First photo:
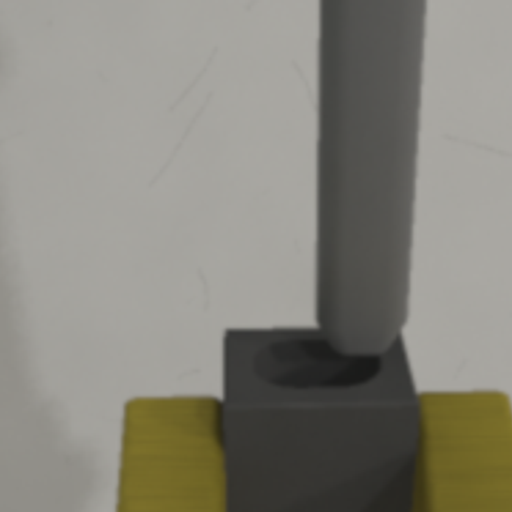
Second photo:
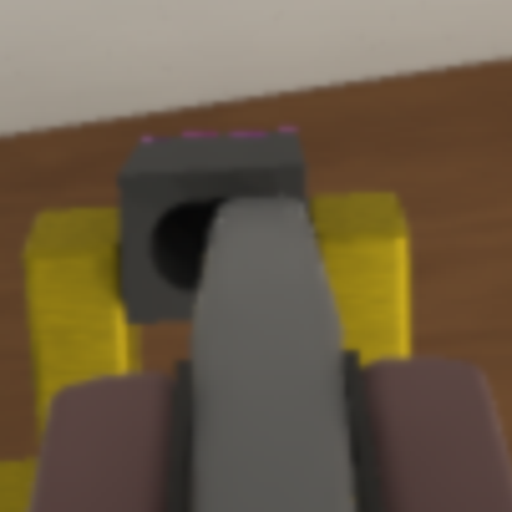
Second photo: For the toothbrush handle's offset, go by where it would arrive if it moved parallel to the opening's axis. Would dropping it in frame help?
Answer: Yes
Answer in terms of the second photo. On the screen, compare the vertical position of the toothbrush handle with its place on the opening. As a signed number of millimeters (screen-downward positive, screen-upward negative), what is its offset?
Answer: -3 mm
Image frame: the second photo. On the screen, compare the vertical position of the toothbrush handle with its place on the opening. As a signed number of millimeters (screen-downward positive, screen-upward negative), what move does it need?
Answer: +3 mm
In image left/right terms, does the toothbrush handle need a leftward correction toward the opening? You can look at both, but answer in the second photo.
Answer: Yes
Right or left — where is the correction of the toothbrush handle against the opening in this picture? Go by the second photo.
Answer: Left
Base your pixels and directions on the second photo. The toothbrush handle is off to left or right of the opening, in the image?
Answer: Right
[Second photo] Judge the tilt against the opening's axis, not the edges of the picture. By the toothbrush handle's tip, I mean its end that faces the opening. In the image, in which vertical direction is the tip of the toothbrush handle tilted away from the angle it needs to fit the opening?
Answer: Down
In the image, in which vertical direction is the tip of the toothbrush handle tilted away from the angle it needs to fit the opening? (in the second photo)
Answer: Down
